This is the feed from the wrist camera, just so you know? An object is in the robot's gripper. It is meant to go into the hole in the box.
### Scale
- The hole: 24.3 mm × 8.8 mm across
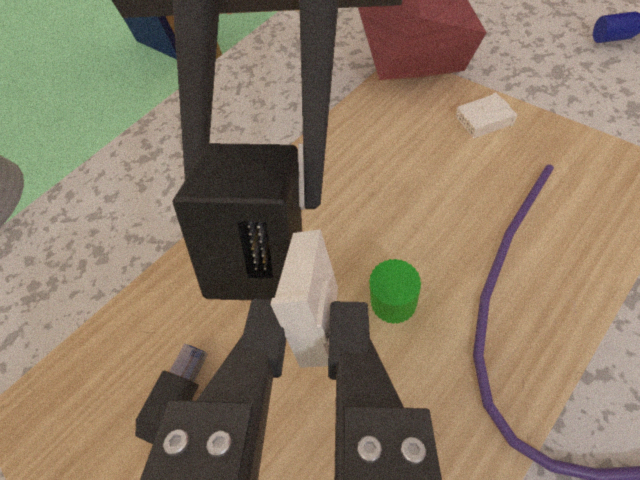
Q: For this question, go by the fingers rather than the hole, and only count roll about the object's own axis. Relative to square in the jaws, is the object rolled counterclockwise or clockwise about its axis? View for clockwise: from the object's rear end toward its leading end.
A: counterclockwise
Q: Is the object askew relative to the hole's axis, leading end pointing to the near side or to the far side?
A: far side
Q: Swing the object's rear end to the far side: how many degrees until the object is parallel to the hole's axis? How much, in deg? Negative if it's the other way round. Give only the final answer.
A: 2
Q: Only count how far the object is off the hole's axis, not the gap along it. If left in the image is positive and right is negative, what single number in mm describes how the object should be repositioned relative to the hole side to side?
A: +19.4 mm
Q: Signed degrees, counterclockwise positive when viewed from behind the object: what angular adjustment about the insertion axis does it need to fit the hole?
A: -14
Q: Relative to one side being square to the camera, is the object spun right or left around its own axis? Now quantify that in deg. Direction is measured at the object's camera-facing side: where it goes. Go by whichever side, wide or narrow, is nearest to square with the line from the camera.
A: 22° left
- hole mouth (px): [256, 251]
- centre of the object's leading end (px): [316, 261]
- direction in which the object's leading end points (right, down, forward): [0.09, -0.60, 0.79]
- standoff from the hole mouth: 2.0 mm
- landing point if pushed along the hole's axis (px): [317, 256]
